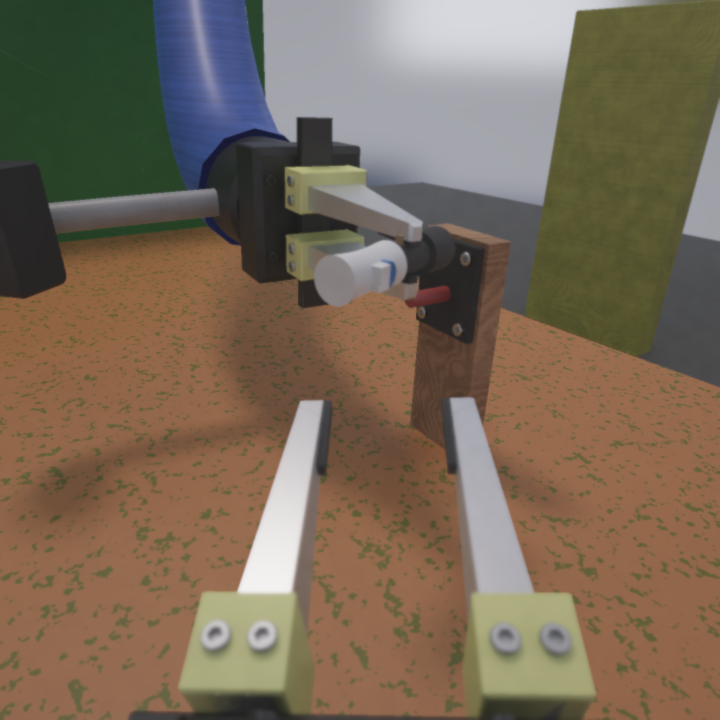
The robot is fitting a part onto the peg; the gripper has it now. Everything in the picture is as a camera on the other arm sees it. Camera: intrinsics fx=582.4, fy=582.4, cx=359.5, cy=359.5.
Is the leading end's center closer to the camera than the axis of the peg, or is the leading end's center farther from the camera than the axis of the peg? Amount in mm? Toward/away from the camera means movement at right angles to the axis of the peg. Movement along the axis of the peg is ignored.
closer, 28 mm

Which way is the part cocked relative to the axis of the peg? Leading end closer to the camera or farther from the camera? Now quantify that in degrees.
farther, 20 deg

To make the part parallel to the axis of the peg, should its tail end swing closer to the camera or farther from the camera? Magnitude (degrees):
farther, 20 deg

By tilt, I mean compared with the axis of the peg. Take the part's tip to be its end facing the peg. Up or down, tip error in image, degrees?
Up 6°

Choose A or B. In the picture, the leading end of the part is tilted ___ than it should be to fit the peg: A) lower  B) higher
B

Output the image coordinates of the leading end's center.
(436, 247)

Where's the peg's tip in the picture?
(407, 300)

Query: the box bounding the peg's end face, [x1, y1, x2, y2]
[404, 295, 410, 305]

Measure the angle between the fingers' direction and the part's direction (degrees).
115 deg

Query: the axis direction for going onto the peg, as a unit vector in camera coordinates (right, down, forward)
[0.83, -0.21, 0.53]

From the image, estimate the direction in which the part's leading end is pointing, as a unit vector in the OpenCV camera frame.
[0.57, -0.30, 0.76]

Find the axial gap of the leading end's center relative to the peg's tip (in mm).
3 mm

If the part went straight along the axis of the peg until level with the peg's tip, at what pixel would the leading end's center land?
(442, 246)

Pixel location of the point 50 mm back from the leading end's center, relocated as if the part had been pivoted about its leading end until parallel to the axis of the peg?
(328, 262)

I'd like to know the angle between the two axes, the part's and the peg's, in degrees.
21 deg
